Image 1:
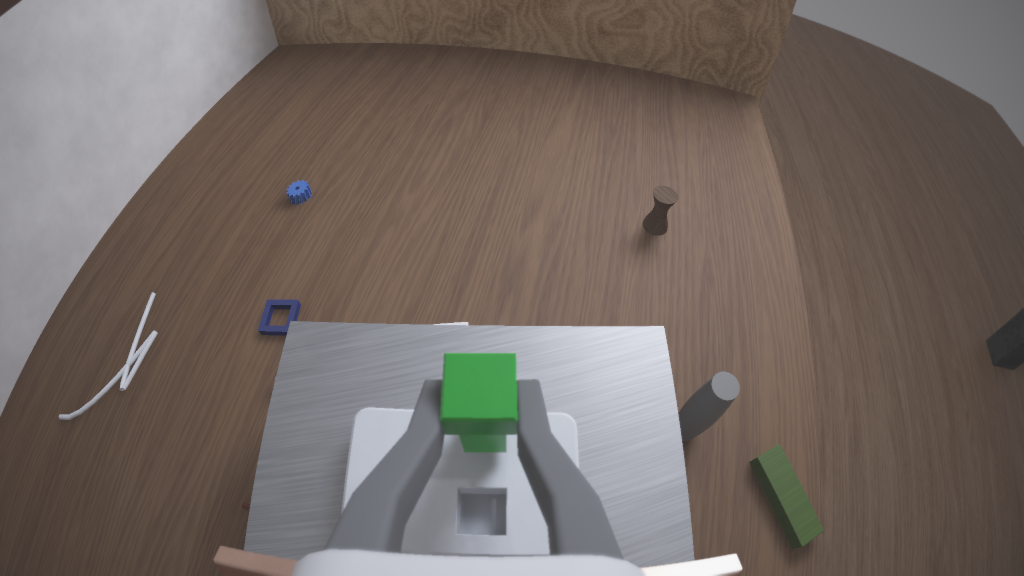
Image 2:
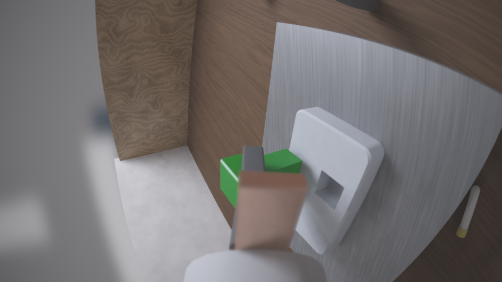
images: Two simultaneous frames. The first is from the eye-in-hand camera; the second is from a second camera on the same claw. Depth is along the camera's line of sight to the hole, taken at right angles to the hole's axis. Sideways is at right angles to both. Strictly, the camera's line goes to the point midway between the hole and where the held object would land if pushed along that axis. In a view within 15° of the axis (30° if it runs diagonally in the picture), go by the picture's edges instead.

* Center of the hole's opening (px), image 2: (328, 190)
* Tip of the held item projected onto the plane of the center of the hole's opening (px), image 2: (296, 162)
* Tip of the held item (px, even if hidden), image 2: (293, 164)
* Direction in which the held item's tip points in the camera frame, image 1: [-0.01, 0.57, 0.82]
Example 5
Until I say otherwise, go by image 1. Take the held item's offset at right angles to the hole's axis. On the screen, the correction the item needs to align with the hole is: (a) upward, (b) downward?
(b) downward
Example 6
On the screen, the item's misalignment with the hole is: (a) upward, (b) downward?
(a) upward
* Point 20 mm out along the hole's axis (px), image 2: (307, 201)
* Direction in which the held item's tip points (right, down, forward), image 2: [0.85, -0.21, 0.49]
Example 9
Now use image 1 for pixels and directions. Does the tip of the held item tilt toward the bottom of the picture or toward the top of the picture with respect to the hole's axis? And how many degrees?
0 deg
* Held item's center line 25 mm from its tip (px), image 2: (266, 173)
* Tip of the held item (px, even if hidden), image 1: (485, 433)
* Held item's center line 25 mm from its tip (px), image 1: (483, 414)
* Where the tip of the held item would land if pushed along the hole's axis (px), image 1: (486, 435)
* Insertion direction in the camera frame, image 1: [-0.01, 0.57, 0.82]
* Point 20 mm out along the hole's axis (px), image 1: (478, 504)
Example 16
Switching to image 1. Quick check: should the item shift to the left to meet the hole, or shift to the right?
It should shift to the left.
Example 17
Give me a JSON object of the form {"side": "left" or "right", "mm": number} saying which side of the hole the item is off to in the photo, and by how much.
{"side": "right", "mm": 1.3}
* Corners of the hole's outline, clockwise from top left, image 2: (321, 170), (344, 188), (334, 210), (314, 192)
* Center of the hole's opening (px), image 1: (481, 511)
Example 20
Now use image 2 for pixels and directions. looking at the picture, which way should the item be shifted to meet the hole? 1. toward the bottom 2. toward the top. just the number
1
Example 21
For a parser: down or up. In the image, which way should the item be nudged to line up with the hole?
down
